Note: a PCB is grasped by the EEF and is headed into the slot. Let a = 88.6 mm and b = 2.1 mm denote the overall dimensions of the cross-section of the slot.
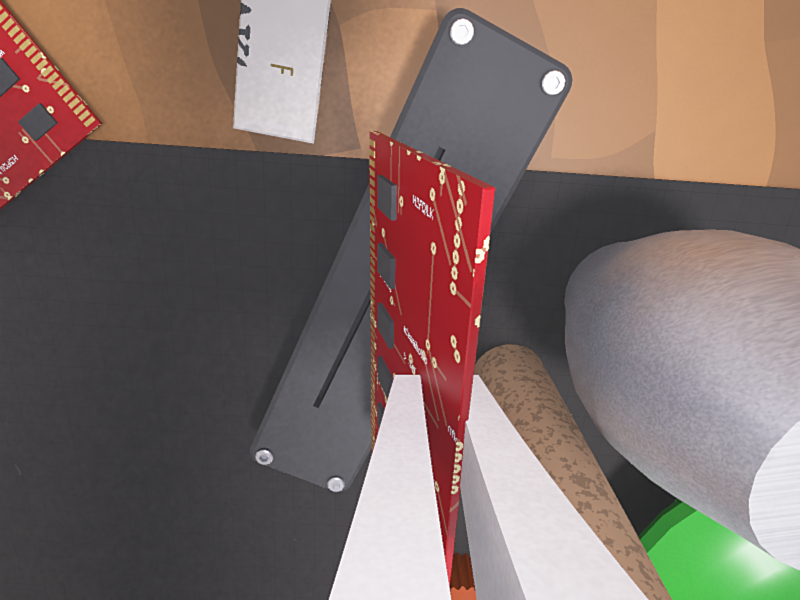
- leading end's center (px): (373, 317)
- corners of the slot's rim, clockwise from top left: (436, 152), (442, 155), (320, 404), (314, 401)
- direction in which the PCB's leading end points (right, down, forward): [-0.31, -0.44, 0.85]
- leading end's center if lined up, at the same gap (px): (368, 319)
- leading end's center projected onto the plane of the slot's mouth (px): (376, 288)
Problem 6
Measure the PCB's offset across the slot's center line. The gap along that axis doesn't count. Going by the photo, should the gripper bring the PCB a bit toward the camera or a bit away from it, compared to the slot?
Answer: A bit away from the camera, 0.7 mm.
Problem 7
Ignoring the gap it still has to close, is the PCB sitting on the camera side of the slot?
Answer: Yes
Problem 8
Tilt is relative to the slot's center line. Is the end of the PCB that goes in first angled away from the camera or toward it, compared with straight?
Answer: toward
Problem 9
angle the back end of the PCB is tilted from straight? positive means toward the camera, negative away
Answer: -5°
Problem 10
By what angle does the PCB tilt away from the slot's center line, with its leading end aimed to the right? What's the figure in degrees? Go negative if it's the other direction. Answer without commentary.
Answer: -19
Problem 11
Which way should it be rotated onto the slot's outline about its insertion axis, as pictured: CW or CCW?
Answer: CW
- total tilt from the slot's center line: 19°
